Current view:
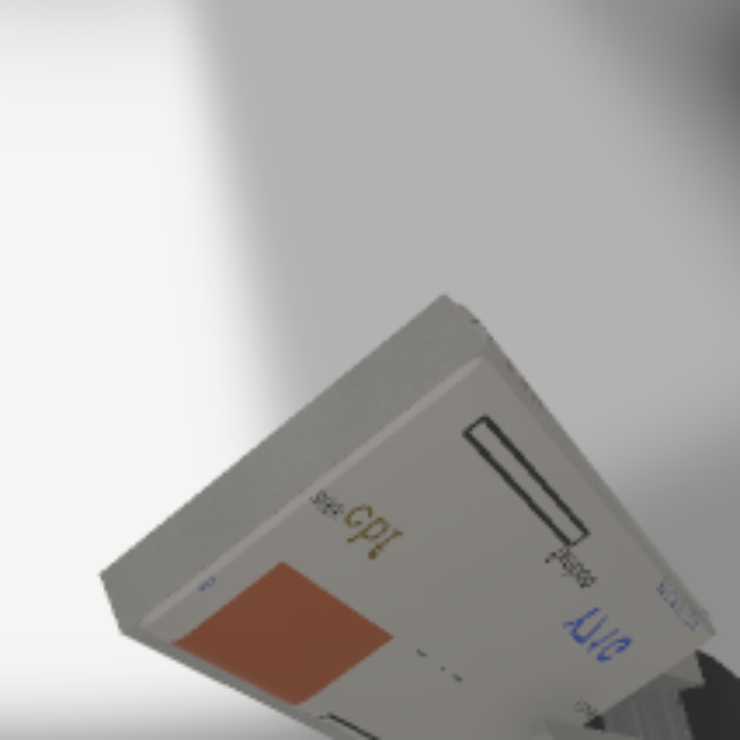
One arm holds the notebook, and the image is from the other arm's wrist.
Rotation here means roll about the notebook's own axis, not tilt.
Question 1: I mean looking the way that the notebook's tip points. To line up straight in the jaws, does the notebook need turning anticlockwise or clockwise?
Anticlockwise

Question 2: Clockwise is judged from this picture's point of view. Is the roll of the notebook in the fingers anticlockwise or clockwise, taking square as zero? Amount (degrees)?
22 degrees anticlockwise

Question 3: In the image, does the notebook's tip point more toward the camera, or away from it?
Toward

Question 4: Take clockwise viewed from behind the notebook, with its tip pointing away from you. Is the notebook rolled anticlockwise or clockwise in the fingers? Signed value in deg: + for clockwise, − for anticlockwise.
22
